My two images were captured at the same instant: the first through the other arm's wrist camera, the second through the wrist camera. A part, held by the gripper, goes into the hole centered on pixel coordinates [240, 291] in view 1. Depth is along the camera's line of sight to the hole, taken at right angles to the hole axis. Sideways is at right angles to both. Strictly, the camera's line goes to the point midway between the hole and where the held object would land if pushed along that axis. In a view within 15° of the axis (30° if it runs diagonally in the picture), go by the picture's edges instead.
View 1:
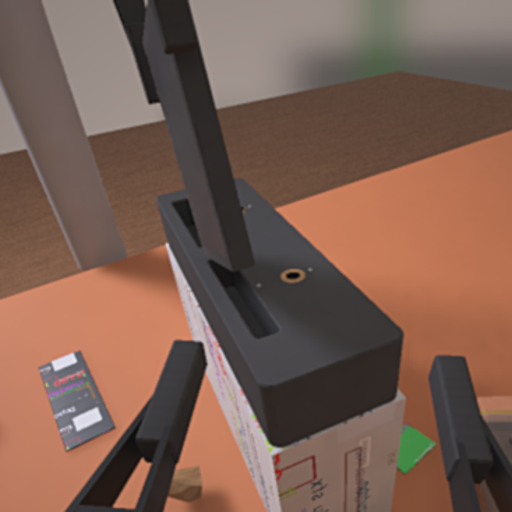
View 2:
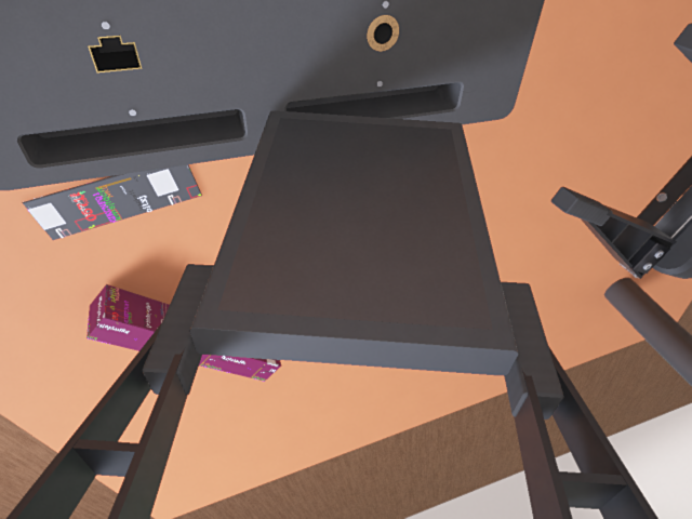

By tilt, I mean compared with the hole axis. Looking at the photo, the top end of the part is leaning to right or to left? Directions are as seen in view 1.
left
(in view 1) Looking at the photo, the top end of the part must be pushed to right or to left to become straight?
right
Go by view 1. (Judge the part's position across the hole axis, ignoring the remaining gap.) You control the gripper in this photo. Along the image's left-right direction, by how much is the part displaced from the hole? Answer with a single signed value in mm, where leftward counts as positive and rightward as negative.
+3.3 mm
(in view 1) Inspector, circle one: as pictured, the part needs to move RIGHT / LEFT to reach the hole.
Right
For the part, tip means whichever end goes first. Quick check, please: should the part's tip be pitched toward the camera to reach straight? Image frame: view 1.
No
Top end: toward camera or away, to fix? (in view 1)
toward
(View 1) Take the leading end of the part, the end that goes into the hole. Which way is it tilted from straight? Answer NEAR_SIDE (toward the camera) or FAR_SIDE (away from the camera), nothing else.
NEAR_SIDE
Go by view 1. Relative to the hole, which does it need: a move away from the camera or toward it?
toward
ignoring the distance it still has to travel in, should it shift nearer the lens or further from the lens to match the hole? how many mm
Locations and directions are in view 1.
nearer the lens, 8.8 mm
